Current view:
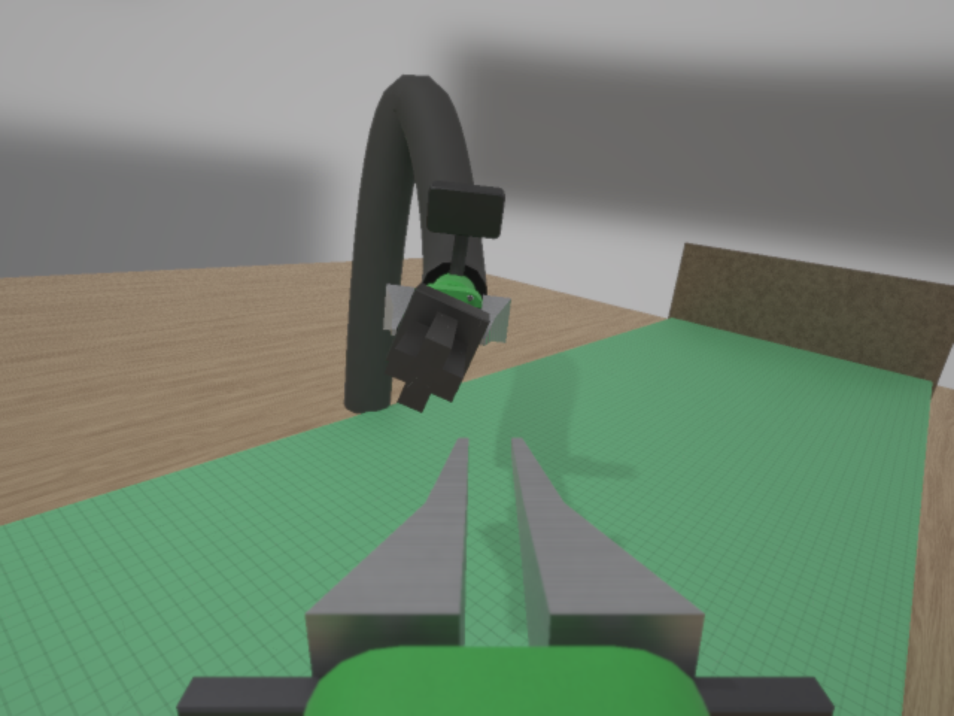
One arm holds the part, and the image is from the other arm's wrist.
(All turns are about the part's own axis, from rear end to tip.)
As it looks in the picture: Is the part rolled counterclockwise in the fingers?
No
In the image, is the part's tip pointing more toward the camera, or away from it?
Toward
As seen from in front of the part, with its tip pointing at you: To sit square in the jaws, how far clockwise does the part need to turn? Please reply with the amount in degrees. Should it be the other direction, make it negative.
-18
